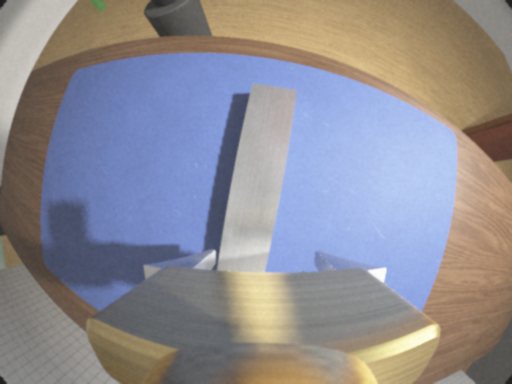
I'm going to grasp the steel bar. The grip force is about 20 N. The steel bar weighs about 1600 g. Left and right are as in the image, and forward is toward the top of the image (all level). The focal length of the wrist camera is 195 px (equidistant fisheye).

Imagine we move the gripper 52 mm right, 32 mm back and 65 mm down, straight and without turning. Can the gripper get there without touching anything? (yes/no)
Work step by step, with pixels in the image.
Path of the gripper's tip: (265, 258) to (311, 265)
Height above the table: 43 mm to -23 mm
After 31 mm, a finger hits the steel bar at (242, 256).
Answer: no

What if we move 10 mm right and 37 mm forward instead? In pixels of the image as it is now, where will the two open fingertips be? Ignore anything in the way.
(227, 209) and (329, 209)

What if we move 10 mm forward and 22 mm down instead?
(221, 238) and (309, 239)

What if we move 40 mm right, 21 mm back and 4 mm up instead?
(267, 285) and (360, 279)

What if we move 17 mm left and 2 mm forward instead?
(195, 252) and (293, 255)

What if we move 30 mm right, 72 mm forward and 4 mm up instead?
(254, 160) and (355, 162)
